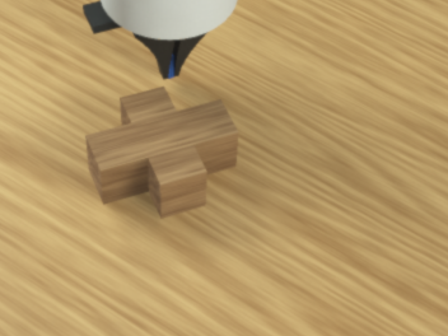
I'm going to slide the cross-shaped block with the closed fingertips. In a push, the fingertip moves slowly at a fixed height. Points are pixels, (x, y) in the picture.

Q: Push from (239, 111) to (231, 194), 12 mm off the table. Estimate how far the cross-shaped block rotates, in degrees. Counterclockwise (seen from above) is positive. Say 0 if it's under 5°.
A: -24
